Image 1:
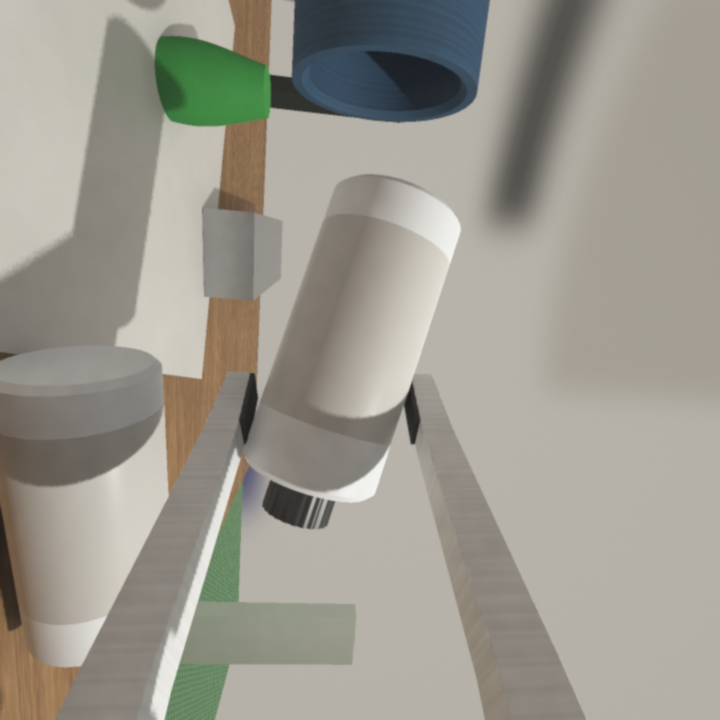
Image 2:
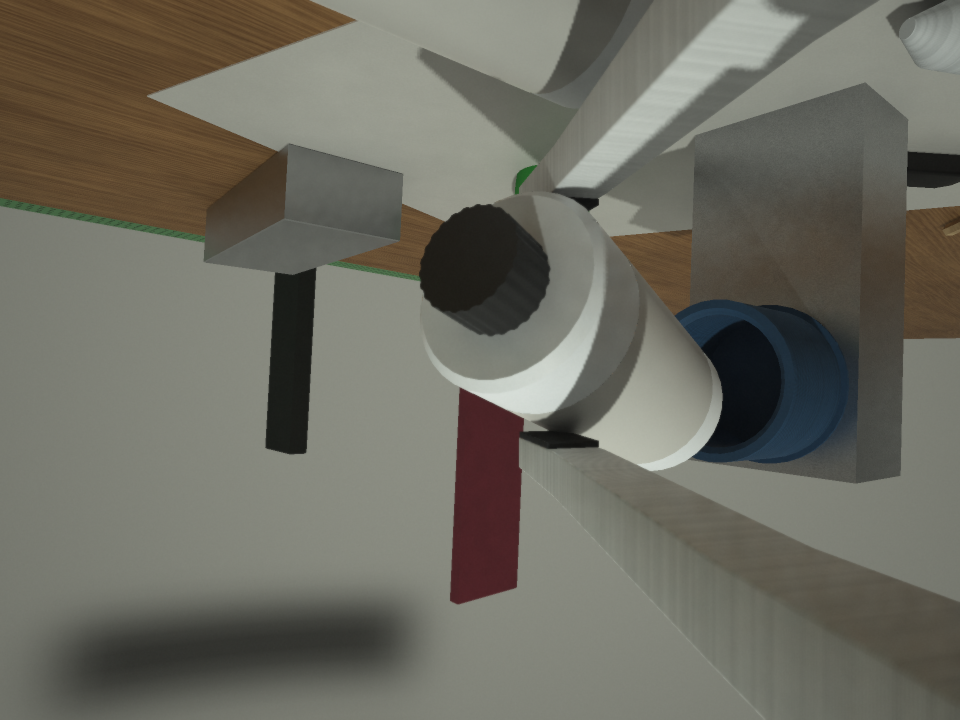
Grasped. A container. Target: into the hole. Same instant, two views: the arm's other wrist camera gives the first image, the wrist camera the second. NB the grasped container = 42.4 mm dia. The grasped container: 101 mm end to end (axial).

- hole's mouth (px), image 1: [383, 91]
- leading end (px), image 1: [397, 209]
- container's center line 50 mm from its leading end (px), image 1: [348, 356]
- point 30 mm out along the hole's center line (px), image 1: [374, 198]
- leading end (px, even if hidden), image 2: [651, 402]
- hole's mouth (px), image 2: [711, 380]
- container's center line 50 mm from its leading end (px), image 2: [583, 349]
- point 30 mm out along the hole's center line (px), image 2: [658, 377]
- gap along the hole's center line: 0.033 m
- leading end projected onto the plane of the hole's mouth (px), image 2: [710, 403]
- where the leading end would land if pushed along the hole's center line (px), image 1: [409, 95]

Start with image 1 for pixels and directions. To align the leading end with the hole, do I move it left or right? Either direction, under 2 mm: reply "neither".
left

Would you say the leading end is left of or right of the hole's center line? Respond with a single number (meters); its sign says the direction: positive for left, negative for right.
-0.008

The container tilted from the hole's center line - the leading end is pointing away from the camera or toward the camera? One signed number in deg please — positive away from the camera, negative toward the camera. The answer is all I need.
18

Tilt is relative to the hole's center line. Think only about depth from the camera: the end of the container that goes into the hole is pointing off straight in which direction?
Away from the camera

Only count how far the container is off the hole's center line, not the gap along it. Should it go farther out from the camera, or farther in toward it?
Farther in toward the camera, 1 mm.

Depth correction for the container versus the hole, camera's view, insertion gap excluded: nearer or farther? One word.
nearer

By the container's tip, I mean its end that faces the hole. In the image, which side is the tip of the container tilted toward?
Right

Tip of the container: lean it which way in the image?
Left

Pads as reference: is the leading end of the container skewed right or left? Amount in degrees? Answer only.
right, 18 deg

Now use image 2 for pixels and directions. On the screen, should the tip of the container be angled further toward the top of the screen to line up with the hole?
Yes

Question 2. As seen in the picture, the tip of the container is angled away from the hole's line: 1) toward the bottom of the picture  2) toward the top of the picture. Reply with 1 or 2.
1
